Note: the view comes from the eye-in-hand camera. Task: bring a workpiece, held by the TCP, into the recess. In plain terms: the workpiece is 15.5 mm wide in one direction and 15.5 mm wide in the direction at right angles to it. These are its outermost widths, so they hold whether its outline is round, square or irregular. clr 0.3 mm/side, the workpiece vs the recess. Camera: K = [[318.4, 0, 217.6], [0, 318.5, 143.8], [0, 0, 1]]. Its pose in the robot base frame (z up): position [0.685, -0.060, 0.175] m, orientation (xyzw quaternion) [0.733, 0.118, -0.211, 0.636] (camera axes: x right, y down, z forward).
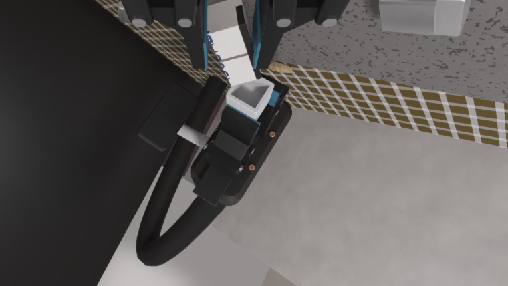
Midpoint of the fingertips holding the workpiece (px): (230, 46)
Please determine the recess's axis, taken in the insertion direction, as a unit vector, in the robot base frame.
[-0.03, -1.00, 0.07]
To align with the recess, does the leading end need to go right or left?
Right
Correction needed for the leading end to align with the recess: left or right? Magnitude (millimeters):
Right, 4.1 mm
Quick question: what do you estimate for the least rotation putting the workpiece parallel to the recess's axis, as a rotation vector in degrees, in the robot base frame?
[3, -1, -18]
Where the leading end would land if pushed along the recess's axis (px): (243, 85)
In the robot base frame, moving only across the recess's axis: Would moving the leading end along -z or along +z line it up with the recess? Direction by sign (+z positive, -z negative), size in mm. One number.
0.7
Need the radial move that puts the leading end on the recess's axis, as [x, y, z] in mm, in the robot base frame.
[4.7, -0.1, 0.7]
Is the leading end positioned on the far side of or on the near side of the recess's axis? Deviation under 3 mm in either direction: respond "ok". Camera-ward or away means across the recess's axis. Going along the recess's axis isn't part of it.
ok
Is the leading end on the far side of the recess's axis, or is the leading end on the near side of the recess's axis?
Far side
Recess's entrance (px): (250, 89)
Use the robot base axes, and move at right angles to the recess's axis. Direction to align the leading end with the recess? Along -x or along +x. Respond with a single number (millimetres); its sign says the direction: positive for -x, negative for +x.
-4.7
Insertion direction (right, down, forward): [0.04, 0.21, 0.98]
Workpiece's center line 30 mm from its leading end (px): (229, 28)
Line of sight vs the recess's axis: 22.1 degrees
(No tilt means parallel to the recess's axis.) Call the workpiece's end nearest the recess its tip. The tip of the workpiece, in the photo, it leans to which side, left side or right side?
right
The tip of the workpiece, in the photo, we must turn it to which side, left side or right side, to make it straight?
left
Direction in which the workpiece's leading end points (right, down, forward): [0.29, 0.38, 0.88]
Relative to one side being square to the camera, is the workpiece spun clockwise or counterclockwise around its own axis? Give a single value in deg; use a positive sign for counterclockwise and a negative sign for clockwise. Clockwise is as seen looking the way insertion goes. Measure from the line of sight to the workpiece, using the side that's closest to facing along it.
-10.0
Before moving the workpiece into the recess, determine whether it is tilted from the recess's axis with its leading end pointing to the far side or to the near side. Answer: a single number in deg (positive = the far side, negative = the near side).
-9.0
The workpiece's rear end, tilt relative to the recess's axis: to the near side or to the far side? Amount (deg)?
Far side, 9.0 degrees
